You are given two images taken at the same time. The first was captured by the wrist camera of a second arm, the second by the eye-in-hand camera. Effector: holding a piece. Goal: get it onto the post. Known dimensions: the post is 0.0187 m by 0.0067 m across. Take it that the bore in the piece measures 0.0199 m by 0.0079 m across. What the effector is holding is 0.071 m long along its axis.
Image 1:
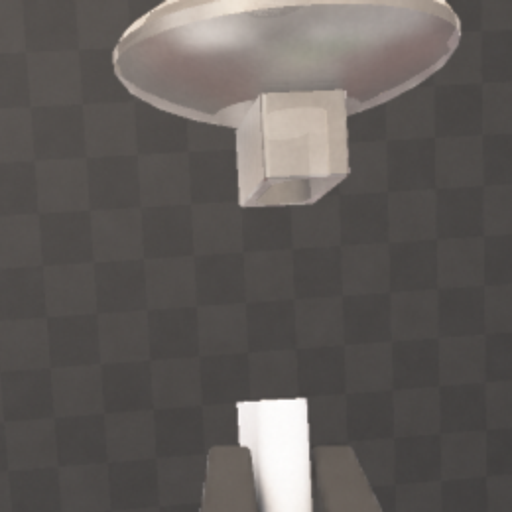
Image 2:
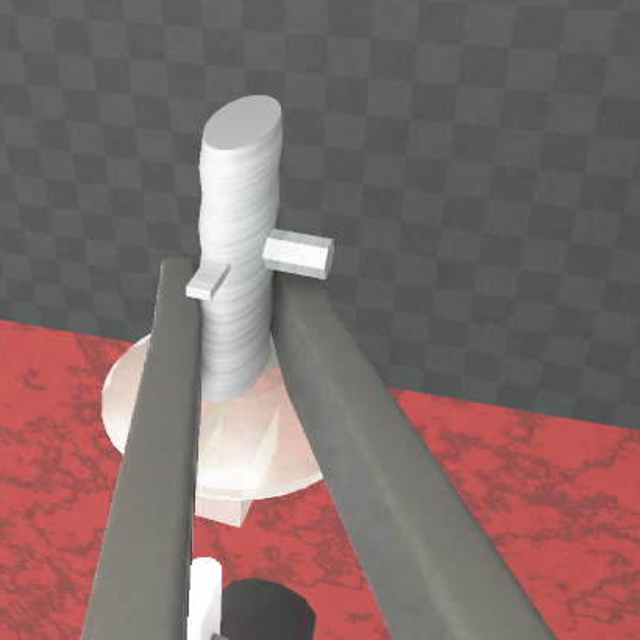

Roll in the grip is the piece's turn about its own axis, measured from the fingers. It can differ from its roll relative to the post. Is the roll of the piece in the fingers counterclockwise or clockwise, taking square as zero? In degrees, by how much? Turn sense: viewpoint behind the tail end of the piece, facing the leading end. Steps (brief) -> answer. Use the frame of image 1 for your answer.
Across its leading end, its midline runs from [251, 194] to [331, 190]
Square in the fingers, that would run from [257, 191] to [324, 193]
So it's rolled about 25° clockwise
Answer: clockwise, 25°

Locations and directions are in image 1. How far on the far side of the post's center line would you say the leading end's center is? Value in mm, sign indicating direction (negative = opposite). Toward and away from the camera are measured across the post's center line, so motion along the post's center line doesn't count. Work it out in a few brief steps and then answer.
Image 1: leading end at [291, 192], post at [270, 400]
Image 2: leading end at [231, 478], post at [195, 591]
Let g be the gap along the axis, d the offset away from image 1's camera, and s the offset to the right in image 1
s ≈ 4.2 mm
In image 1 it looks 27.9 mm out along the axis: 1.0 g = 27.9
In image 2 it looks 20.1 mm out along the axis: 0.66 g + 0.65 d - 0.38 s = 20.1
Solving: g = 27.9 mm, d = 5.0 mm
Answer: 5.0

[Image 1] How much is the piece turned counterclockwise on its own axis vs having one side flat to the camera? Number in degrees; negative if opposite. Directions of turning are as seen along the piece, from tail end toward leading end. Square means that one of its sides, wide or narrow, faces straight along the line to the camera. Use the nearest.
11

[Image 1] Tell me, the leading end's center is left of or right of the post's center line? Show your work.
Leading end at [291, 192], post at [270, 400]
Gap along the axis ≈ 27.9 mm
Pushed straight on, it lands at [302, 398]
Its miss has a component of 31.7 px right
Scale that way ≈ 7.48 px/mm
Offset = 31.7 / 7.48 = 4.2 mm
Answer: right

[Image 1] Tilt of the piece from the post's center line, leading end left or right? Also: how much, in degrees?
0°

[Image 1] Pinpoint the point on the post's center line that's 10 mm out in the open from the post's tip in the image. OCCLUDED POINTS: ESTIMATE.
[266, 325]

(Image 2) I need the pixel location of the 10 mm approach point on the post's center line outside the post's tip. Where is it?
[196, 555]

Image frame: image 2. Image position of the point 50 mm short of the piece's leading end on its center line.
[239, 242]

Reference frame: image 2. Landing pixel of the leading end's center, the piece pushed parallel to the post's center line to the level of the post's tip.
[227, 583]
